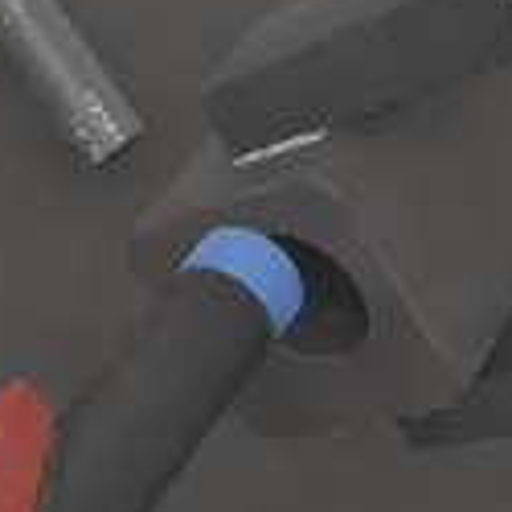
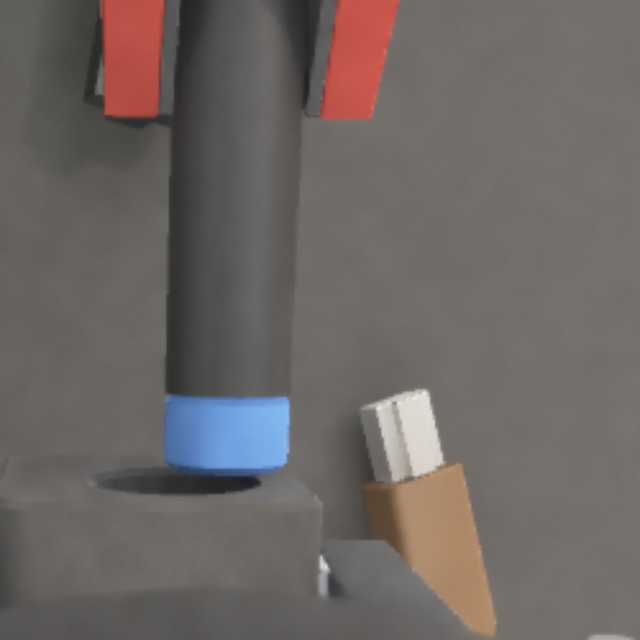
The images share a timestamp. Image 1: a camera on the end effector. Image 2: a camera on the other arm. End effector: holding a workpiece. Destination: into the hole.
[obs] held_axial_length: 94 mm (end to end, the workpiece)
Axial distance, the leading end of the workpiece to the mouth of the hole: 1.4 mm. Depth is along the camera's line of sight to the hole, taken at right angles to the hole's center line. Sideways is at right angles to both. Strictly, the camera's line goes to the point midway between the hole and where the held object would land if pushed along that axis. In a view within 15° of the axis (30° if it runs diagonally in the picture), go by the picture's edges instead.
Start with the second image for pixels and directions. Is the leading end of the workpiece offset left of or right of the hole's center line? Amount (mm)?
Right, 6.4 mm
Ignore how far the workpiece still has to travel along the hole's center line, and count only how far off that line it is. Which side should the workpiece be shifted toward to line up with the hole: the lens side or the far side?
the lens side
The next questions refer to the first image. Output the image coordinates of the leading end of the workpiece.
(253, 271)
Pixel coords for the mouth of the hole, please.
(295, 300)
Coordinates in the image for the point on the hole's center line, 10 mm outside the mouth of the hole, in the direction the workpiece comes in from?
(260, 347)
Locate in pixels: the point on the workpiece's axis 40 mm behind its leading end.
(97, 474)
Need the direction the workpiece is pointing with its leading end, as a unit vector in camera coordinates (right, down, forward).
[0.46, -0.67, 0.57]
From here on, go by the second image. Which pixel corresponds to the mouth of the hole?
(173, 480)
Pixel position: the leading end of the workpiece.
(224, 467)
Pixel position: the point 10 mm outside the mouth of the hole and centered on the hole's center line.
(175, 399)
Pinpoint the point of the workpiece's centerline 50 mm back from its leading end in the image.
(239, 37)
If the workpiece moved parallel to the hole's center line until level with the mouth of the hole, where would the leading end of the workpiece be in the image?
(224, 478)
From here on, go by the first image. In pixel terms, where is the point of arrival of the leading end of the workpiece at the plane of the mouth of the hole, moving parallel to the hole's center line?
(258, 264)
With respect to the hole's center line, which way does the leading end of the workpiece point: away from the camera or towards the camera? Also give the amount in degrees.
0.0°
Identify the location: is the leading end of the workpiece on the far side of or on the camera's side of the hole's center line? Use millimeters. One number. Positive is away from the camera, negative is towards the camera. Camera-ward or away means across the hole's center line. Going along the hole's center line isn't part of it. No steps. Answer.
-1.2
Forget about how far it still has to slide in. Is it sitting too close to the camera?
Yes
